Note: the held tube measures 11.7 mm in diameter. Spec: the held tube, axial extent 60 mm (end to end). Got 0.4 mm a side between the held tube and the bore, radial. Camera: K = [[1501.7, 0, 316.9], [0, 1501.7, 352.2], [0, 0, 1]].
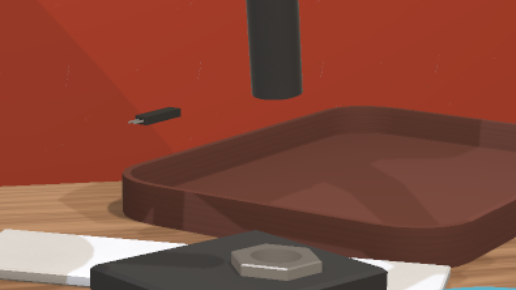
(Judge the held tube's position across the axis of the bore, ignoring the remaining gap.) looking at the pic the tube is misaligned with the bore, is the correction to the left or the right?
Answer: to the right
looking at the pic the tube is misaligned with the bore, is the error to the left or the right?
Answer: to the left
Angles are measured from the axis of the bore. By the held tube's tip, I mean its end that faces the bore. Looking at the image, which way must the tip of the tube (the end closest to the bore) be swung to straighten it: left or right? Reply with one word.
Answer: left
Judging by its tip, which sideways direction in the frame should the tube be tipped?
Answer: Left
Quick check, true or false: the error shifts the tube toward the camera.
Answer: True
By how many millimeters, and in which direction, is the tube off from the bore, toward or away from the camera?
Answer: 4.0 mm toward the camera
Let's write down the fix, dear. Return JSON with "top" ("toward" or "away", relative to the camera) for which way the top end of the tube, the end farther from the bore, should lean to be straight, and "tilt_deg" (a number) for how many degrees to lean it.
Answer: {"top": "away", "tilt_deg": 7.3}
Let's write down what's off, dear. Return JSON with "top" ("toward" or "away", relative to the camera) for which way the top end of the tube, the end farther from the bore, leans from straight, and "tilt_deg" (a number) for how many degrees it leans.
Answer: {"top": "toward", "tilt_deg": 7.3}
